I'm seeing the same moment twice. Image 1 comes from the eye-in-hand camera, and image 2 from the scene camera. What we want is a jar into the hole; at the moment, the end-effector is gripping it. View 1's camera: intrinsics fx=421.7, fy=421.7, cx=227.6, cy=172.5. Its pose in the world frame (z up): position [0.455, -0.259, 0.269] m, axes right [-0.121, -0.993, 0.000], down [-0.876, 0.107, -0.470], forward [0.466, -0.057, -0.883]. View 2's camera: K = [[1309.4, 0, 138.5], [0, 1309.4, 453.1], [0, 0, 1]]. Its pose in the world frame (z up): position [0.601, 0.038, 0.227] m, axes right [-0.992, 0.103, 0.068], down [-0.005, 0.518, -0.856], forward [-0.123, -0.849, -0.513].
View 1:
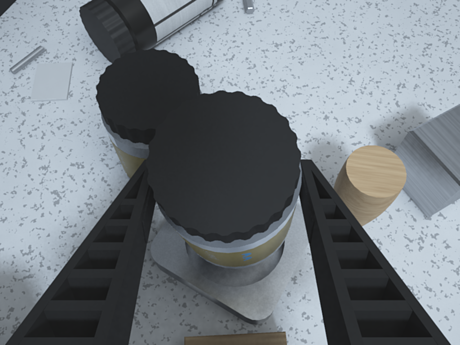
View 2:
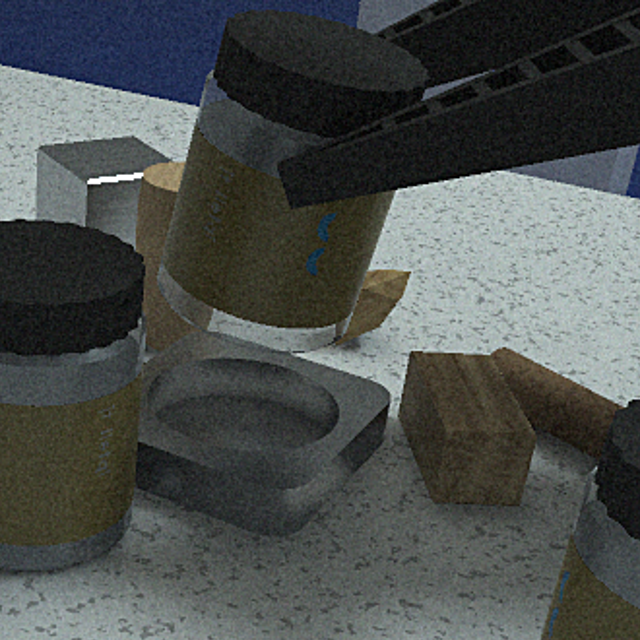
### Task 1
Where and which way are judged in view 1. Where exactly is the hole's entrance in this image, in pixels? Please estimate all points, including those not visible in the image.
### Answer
(234, 236)
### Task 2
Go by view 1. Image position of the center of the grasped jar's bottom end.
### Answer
(235, 213)
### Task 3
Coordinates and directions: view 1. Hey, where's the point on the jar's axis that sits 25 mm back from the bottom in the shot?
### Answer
(232, 198)
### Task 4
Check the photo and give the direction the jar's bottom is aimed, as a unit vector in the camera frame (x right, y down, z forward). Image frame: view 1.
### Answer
[0.08, 0.34, 0.94]
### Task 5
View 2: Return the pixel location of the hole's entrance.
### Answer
(243, 401)
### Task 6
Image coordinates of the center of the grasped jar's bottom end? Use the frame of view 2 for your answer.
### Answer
(251, 304)
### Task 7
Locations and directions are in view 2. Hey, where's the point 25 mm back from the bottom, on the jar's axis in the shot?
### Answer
(276, 218)
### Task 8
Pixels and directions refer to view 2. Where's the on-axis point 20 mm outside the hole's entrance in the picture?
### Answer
(251, 336)
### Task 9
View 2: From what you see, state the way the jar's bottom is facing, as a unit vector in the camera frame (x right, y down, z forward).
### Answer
[-0.21, 0.80, 0.57]
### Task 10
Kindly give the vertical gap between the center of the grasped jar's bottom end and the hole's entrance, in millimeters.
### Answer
29.3
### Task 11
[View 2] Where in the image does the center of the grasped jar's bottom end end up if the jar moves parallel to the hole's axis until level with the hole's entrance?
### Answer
(239, 401)
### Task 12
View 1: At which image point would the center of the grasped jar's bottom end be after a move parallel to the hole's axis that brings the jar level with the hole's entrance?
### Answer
(234, 234)
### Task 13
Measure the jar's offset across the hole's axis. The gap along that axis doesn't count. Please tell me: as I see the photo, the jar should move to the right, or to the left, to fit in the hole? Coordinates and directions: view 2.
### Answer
To the right
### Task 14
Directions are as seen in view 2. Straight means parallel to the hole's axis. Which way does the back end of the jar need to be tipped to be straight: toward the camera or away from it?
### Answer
The back end needs to be tipped away from the camera.
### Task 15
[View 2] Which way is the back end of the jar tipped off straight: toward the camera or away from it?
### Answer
The back end is tipped toward the camera.
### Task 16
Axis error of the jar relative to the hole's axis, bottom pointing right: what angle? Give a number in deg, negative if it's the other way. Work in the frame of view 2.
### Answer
-9
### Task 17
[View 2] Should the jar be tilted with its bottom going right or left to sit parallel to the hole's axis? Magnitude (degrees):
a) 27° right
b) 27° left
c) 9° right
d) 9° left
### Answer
c
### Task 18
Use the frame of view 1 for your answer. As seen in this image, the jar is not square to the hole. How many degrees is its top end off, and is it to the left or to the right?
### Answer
4 degrees, to the left
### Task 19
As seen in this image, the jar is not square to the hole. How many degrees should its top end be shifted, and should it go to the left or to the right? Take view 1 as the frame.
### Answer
4 degrees, to the right
